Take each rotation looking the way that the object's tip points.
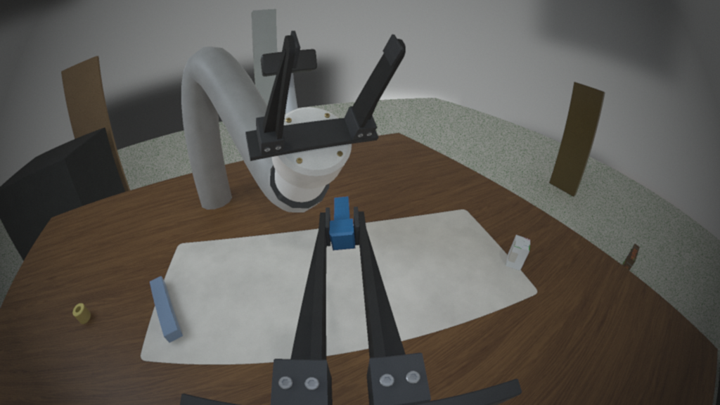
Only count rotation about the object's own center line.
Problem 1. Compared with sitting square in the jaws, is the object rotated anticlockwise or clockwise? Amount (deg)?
Anticlockwise, 4.7°
